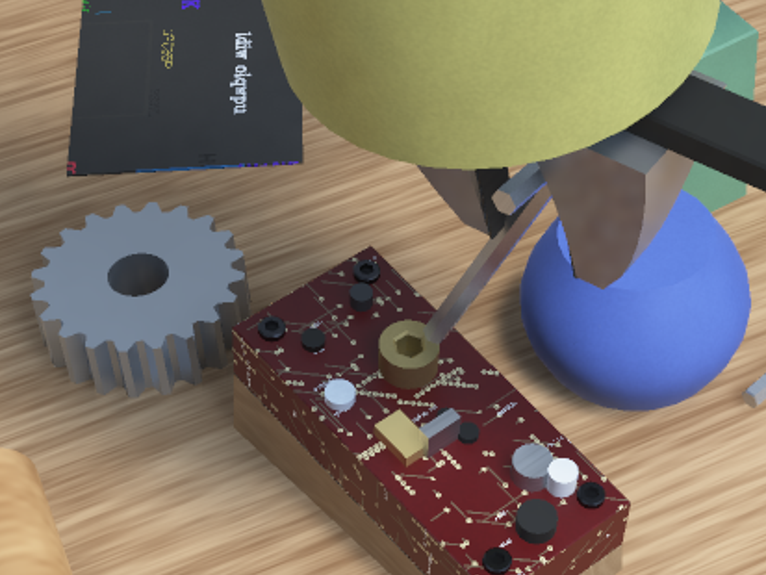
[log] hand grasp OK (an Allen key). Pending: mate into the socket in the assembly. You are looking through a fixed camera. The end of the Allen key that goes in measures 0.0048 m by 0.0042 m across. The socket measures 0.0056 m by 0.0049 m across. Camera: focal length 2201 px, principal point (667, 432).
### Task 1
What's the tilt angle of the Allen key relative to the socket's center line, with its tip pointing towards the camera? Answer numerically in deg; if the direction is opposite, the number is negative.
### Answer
-4
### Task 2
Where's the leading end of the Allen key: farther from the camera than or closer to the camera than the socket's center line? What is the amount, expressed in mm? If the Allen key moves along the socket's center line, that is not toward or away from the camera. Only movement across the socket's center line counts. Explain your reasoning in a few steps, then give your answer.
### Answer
Tip at (433, 334), socket at (409, 344)
Gap along the axis ≈ 2.7 mm
Pushed straight in, it lands at (433, 342)
Its miss has a component of 3.0 px farther from the camera
Scale that way ≈ 4.14 px/mm
Offset = 3.0 / 4.14 = 0.7 mm
Answer: 0.7 mm farther
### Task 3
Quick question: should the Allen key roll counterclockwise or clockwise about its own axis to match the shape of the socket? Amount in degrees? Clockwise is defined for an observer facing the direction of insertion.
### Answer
12° clockwise
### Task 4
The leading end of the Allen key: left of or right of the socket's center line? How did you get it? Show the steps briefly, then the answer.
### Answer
Tip at (433, 334), socket at (409, 344)
Gap along the axis ≈ 2.7 mm
Pushed straight in, it lands at (433, 342)
Its miss has a component of 23.5 px right
Scale that way ≈ 5.2 px/mm
Offset = 23.5 / 5.2 = 4.5 mm
Answer: right
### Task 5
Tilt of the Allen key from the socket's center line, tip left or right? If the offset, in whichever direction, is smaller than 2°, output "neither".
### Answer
left
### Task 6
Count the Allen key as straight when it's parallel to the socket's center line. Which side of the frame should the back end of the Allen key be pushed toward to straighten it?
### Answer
Left
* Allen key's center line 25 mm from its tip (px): (484, 266)
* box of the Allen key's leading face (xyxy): [422, 324, 444, 344]
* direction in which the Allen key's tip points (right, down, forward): [-0.45, 0.46, 0.76]
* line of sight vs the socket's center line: 37°
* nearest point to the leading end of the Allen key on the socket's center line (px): (410, 335)
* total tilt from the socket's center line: 20°
